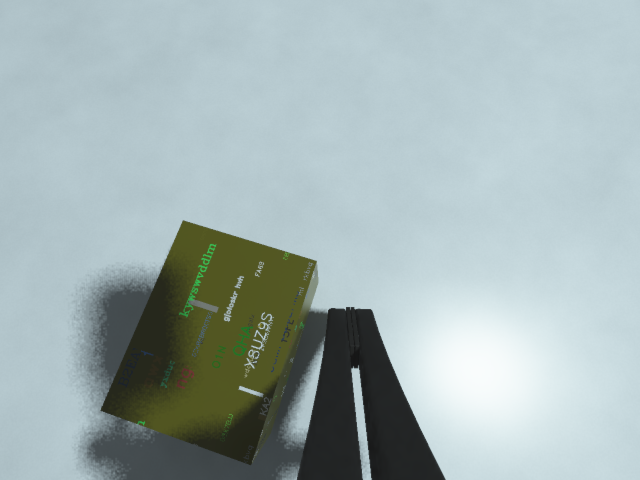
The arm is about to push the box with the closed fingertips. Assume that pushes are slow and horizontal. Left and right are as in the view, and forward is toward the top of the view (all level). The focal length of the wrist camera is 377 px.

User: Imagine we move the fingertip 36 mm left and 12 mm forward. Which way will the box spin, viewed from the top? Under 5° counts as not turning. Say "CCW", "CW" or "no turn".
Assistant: CCW

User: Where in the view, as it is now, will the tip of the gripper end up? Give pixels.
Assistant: (260, 286)

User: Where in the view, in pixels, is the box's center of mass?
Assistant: (229, 334)

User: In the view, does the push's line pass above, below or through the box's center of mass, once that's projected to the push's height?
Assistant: Above it

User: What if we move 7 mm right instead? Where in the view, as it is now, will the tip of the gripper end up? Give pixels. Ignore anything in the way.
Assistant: (366, 316)

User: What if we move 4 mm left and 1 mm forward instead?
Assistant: (338, 315)

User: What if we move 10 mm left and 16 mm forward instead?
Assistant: (323, 276)

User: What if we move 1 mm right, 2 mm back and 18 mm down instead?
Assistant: (349, 323)

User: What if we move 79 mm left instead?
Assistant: (150, 316)

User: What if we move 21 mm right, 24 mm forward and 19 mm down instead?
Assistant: (392, 267)

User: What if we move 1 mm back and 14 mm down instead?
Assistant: (347, 321)
